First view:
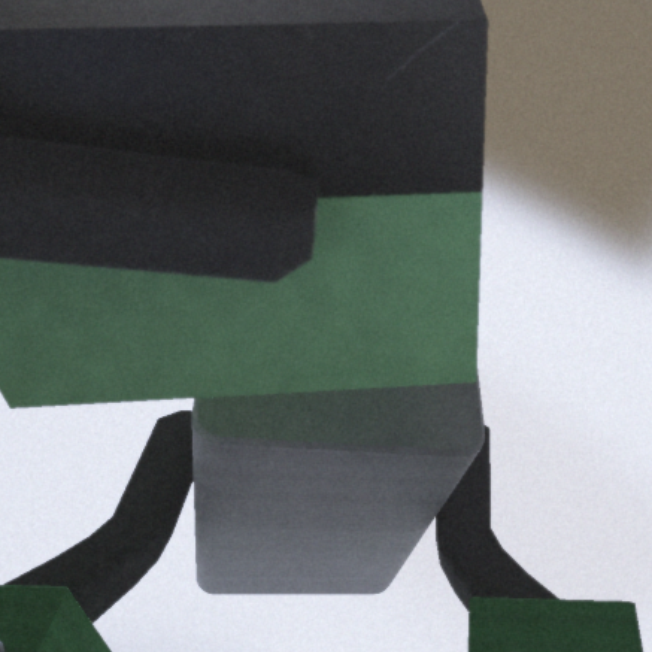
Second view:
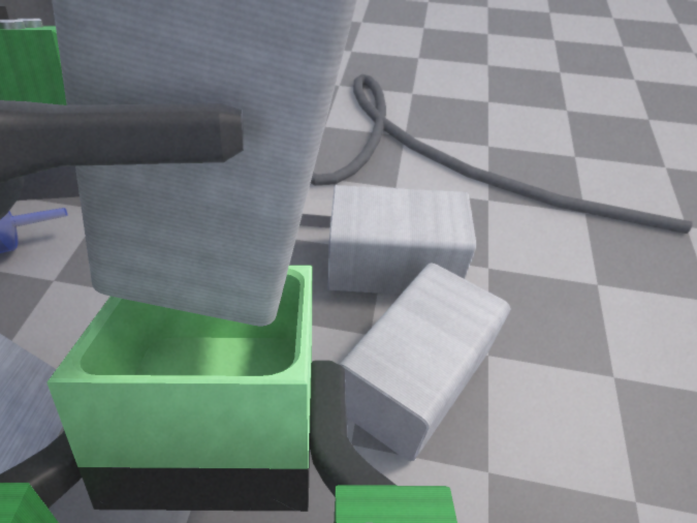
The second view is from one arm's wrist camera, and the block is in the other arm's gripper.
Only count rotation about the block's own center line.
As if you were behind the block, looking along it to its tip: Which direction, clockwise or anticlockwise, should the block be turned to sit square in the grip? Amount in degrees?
Anticlockwise, 6 deg
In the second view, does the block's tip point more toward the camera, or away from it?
Away
